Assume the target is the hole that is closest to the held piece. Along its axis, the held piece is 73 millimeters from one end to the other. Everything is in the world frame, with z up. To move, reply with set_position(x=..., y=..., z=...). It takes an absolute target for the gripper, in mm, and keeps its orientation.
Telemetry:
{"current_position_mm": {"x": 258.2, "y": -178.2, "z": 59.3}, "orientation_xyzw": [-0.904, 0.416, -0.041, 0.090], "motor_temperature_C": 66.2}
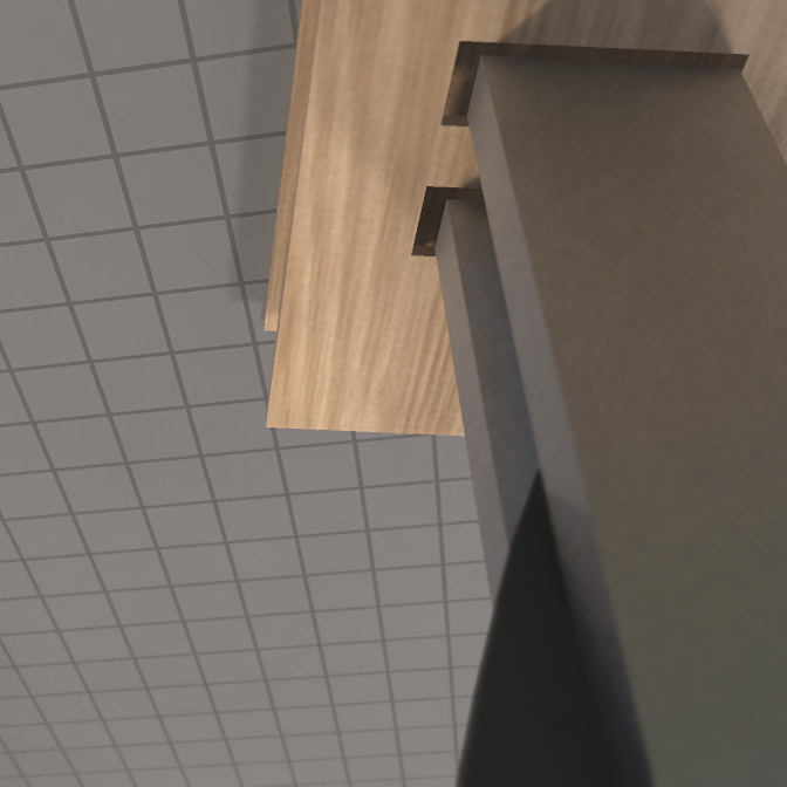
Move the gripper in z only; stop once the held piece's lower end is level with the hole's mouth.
set_position(x=258.2, y=-178.2, z=59.0)

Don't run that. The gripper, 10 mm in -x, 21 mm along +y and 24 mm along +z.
set_position(x=248.2, y=-157.2, z=83.3)
